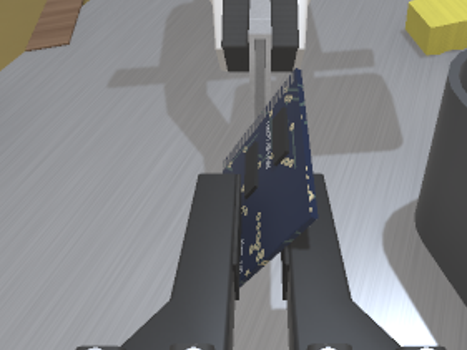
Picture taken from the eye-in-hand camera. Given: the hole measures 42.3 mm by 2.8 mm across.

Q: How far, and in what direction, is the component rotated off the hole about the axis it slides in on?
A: 29 degrees clockwise

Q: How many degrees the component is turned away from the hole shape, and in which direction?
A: 29° clockwise

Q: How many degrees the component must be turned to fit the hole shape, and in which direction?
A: 29° counterclockwise

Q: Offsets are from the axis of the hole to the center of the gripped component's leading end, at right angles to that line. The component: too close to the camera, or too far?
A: Too far

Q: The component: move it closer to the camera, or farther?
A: Closer

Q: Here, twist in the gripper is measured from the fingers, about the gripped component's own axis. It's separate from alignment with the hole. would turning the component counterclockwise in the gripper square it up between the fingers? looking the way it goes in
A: yes

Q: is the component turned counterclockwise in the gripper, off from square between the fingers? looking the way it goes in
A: no
